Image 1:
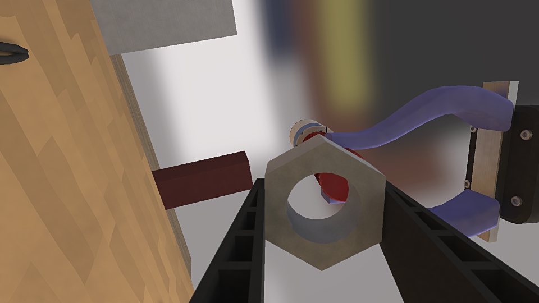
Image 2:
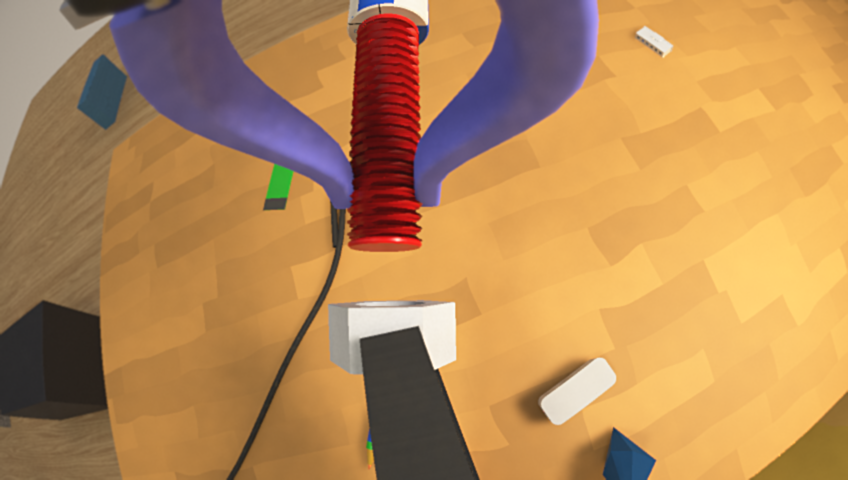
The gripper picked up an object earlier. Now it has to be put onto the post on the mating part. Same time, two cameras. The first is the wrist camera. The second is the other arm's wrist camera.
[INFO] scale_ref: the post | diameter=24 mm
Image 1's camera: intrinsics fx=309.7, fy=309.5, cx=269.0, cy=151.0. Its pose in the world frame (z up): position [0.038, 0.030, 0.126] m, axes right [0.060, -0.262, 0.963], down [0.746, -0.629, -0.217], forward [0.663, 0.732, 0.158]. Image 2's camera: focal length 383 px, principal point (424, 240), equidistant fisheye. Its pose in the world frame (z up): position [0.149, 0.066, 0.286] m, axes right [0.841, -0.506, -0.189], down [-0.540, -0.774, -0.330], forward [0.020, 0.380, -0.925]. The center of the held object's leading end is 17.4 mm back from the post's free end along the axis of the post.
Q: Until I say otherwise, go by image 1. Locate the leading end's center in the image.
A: (317, 189)
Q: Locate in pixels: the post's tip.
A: (345, 177)
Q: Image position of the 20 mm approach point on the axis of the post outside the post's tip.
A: (358, 191)
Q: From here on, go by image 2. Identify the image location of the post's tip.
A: (384, 248)
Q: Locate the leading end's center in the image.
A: (390, 303)
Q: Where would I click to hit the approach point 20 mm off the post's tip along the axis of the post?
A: (385, 312)
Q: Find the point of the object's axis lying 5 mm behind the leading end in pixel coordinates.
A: (390, 317)
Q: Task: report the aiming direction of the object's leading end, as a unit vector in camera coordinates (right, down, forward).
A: [-0.02, -0.99, 0.10]
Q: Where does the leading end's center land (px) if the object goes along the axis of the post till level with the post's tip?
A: (390, 253)
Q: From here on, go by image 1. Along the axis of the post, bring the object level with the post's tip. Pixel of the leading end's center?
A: (311, 178)
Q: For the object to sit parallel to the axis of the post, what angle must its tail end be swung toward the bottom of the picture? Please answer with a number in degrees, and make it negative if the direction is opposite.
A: 0
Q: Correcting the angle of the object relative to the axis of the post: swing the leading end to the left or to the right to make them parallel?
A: left
